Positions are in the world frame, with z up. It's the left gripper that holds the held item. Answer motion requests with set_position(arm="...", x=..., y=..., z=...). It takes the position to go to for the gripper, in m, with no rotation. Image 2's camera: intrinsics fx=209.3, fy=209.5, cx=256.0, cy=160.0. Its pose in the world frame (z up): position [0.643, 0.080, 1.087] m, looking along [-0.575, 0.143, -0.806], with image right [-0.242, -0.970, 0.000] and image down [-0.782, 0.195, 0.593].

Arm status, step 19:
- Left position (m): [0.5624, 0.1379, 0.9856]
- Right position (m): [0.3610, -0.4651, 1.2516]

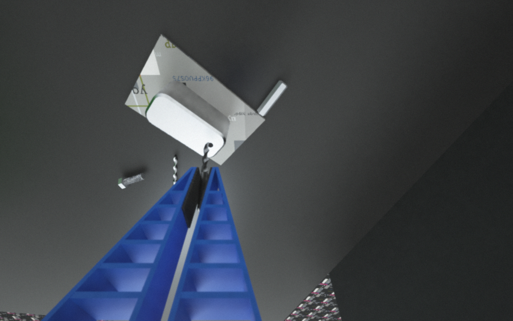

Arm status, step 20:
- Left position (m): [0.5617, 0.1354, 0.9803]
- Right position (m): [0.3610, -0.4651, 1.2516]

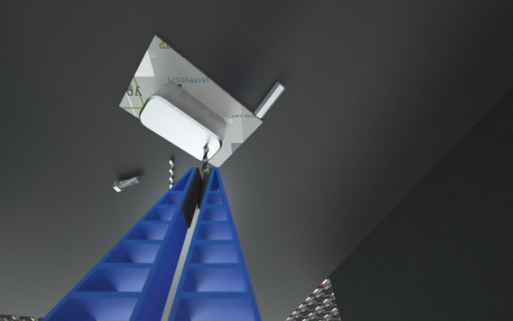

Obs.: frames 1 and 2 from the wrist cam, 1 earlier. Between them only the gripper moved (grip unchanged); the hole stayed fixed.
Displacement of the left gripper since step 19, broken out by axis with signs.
[-0.0007, -0.0025, -0.0053]

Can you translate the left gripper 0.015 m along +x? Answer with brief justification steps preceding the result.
Now at [0.5617, 0.1354, 0.9803]
Move by [0.0150, 0.0000, 0.0000]
x: 0.5617 + 0.0150 = 0.5767
y: 0.1354 + 0.0000 = 0.1354
z: 0.9803 + 0.0000 = 0.9803
=> set_position(arm="left", x=0.5767, y=0.1354, z=0.9803)
